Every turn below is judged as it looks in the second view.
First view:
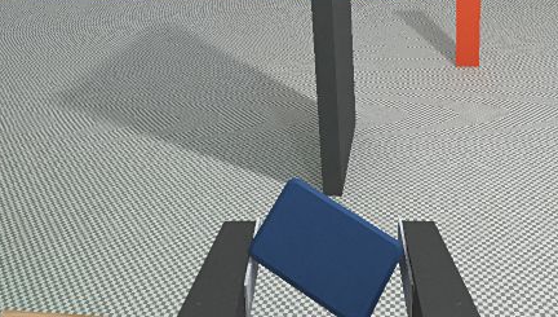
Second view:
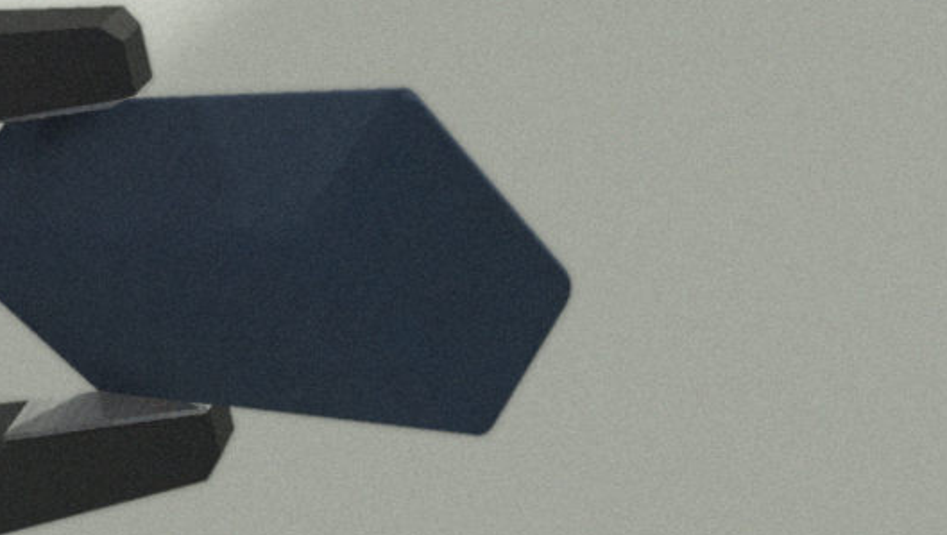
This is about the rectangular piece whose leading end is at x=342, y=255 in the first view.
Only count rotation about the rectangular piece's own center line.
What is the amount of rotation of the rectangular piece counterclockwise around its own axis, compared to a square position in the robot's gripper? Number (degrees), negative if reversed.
31
